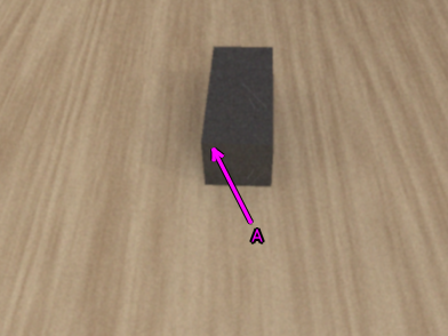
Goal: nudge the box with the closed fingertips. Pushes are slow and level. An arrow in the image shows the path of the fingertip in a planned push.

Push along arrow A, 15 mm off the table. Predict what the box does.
It slides, and turns clockwise by about 20° (seen from above).

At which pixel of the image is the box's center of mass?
(240, 112)
